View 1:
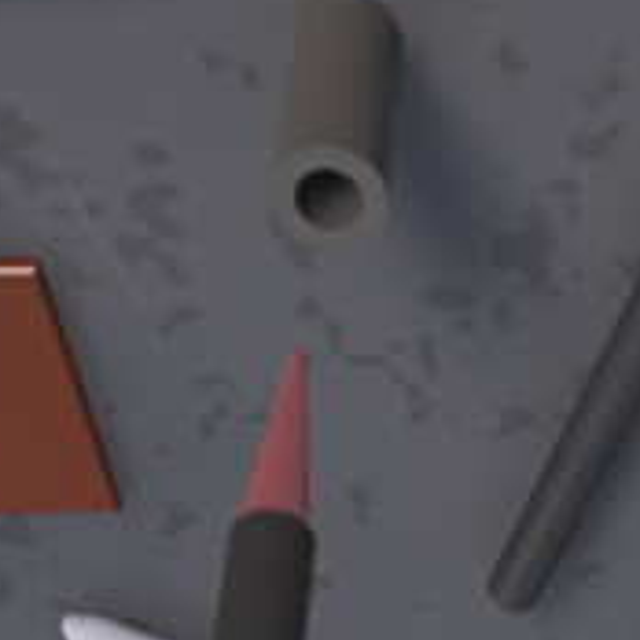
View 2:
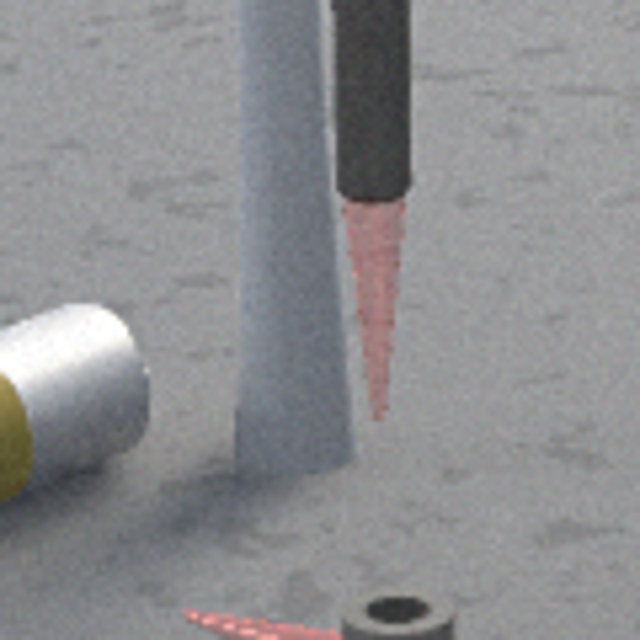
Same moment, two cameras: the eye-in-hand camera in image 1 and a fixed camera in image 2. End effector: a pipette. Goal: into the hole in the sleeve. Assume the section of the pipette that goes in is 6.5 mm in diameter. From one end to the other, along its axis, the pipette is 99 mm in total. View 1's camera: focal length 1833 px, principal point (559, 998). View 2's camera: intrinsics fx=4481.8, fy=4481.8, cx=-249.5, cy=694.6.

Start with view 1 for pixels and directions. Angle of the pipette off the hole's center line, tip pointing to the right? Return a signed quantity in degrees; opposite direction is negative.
0

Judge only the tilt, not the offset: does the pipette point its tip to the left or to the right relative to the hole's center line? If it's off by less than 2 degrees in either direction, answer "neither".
neither

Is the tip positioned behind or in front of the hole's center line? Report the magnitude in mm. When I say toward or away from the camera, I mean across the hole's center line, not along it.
1.2 mm behind

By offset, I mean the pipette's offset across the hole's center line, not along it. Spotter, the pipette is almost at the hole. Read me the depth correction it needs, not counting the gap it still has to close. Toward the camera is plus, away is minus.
+1.2 mm
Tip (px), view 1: (299, 351)
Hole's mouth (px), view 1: (328, 199)
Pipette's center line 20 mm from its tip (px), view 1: (279, 496)
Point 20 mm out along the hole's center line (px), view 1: (312, 329)
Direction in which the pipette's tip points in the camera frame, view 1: [0.02, -0.85, 0.53]
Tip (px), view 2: (378, 419)
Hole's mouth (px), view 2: (397, 609)
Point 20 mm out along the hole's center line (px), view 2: (392, 438)
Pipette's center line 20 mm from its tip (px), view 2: (375, 239)
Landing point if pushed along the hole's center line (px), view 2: (384, 608)
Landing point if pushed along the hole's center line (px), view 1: (318, 208)
